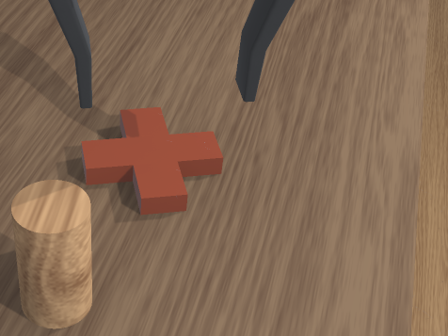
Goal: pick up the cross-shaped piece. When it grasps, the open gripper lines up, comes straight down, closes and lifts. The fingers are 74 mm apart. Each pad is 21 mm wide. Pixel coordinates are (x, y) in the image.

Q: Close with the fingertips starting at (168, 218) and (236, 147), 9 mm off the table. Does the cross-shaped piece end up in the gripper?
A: No.
